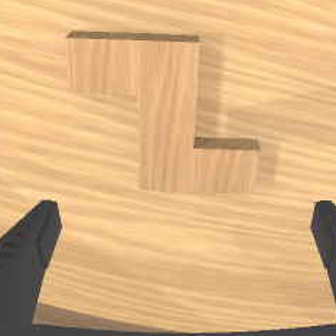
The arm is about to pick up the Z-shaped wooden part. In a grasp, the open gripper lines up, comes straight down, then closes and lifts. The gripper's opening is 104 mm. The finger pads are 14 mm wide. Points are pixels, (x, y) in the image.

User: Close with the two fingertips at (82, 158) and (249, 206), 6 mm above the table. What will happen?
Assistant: It slips out as the fingers close.
